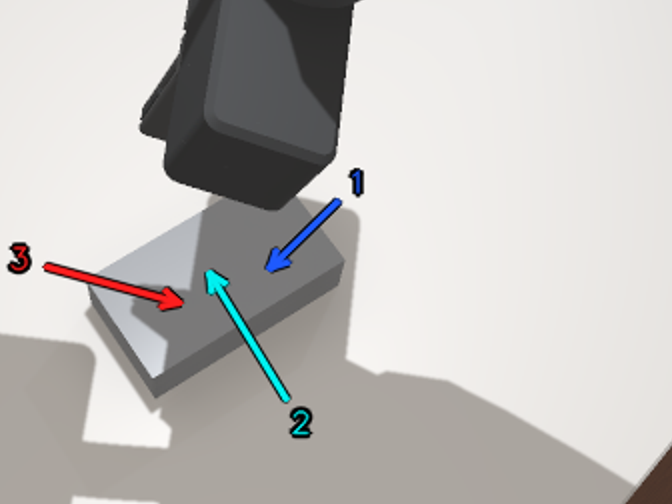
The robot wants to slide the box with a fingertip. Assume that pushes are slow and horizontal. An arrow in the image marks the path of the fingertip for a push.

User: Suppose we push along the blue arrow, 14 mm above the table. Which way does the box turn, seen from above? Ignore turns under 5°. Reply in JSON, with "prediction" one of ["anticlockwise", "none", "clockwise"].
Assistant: {"prediction": "clockwise"}
